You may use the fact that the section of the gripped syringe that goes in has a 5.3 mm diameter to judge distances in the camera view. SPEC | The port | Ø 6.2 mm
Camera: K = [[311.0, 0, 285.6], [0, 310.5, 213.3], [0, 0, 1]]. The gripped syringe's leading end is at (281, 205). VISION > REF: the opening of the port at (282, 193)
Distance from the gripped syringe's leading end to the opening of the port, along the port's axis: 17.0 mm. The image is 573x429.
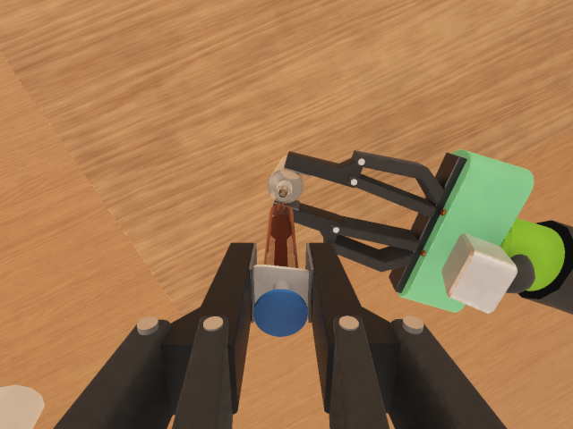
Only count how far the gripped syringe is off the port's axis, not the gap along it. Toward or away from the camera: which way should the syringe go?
Toward the camera

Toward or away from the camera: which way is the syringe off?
Away from the camera

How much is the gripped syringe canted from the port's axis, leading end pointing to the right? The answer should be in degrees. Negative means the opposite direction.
-5.6

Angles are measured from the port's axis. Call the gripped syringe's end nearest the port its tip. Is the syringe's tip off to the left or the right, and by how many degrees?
The left, 5.6°
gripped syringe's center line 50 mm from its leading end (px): (281, 237)
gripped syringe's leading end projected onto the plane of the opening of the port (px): (283, 197)
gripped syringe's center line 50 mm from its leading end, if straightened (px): (271, 235)
